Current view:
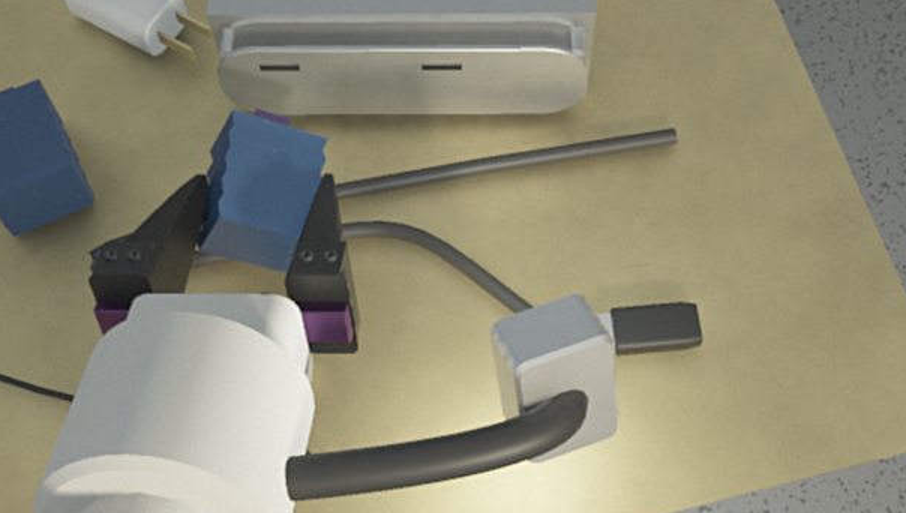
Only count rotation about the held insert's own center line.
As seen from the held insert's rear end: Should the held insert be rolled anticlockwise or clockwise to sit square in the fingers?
anticlockwise
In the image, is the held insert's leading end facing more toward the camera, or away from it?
away
